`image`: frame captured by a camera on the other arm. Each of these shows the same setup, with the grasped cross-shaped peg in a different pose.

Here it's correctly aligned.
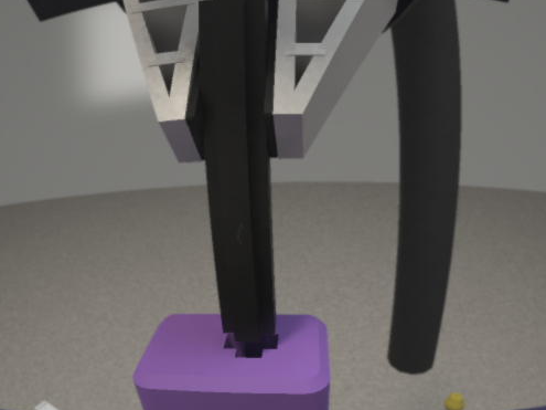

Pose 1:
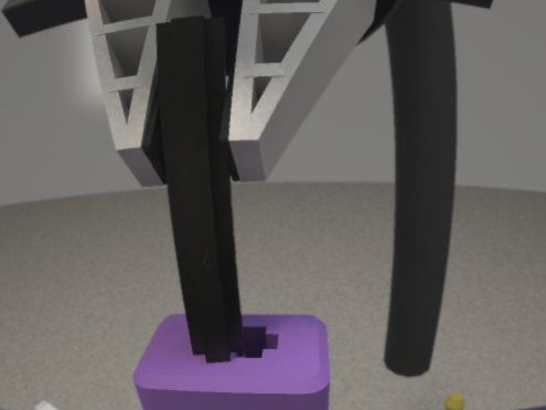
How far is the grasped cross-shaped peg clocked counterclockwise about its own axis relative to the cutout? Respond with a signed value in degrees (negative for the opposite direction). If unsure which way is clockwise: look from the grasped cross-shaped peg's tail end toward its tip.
+9
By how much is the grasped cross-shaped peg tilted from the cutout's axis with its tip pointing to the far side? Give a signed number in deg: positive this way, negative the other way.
0
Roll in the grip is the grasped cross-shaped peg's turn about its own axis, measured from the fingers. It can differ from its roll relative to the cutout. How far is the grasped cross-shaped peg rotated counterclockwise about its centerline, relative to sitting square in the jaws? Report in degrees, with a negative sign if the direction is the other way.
+9
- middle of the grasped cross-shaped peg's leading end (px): (219, 346)
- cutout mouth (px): (251, 341)
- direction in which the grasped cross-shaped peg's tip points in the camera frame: [0.00, 0.87, 0.49]

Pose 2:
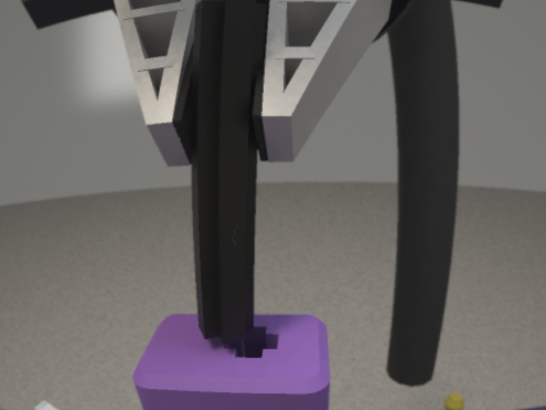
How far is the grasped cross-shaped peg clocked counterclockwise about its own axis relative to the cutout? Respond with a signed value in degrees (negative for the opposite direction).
+28
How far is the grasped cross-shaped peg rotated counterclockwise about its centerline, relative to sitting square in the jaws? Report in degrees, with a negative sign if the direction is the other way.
+28
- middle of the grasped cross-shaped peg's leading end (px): (226, 328)
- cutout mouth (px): (251, 341)
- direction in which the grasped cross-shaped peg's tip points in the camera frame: [-0.07, 0.88, 0.48]

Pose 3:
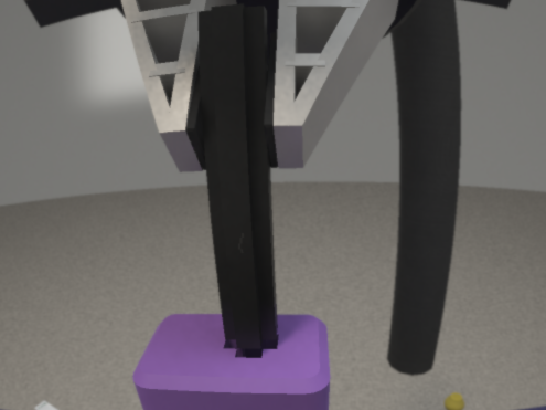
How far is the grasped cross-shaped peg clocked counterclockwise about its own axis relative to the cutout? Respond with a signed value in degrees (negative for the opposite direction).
0
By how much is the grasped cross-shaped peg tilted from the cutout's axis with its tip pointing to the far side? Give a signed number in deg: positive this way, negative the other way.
0
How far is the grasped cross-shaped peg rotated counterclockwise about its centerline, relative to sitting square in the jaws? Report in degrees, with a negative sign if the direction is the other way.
0
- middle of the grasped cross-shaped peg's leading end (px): (251, 333)
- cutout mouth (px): (251, 341)
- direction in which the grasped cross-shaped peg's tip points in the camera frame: [0.01, 0.87, 0.49]

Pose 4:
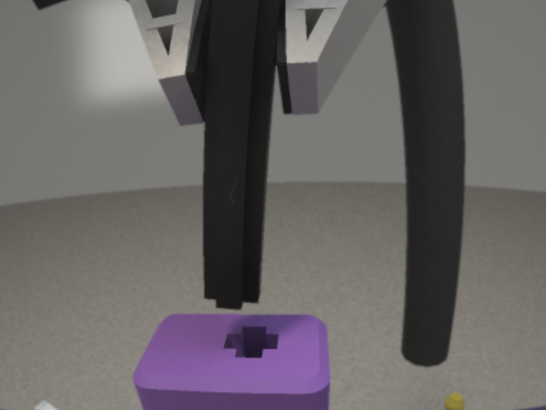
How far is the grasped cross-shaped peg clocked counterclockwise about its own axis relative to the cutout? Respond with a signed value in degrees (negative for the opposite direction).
0
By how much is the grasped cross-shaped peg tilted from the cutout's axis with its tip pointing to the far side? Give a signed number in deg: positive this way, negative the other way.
+1
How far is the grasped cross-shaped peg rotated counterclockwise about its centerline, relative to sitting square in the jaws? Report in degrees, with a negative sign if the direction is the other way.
0
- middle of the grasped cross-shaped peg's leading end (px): (233, 295)
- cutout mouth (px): (251, 341)
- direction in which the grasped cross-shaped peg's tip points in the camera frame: [-0.10, 0.87, 0.49]

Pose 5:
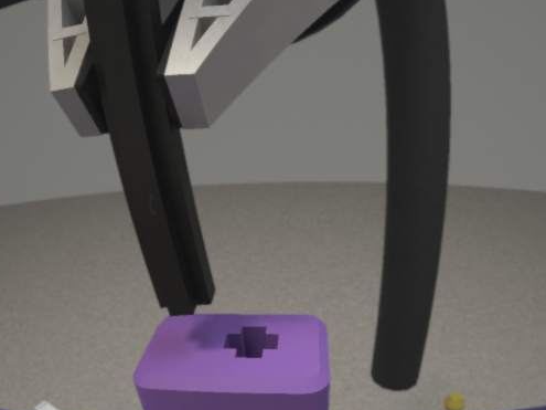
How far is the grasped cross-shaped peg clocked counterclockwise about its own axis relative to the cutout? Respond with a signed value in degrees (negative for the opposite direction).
0
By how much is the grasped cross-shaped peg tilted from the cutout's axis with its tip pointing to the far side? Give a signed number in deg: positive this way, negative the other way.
+4
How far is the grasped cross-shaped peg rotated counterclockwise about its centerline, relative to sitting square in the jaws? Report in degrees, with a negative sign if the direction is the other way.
0
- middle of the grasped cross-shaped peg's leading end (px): (188, 299)
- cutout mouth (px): (251, 341)
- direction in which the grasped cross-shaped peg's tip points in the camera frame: [0.09, 0.82, 0.56]
